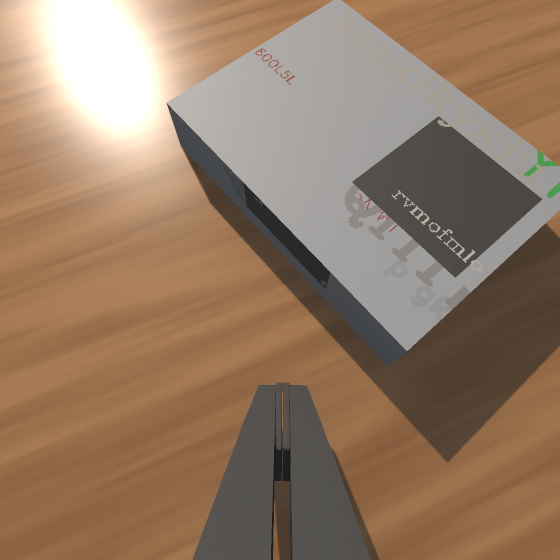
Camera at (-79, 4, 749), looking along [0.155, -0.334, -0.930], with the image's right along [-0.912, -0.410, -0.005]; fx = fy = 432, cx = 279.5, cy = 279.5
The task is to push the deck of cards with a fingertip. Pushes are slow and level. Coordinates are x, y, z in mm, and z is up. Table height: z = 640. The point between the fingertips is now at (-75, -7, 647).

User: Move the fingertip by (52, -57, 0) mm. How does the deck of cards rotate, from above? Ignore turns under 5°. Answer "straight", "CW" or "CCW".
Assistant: CW

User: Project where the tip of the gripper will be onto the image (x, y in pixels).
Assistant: (201, 140)

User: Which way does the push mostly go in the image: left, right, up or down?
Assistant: up

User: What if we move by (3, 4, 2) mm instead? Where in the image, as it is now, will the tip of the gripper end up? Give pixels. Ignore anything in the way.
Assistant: (264, 407)

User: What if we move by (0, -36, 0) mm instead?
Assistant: (339, 266)
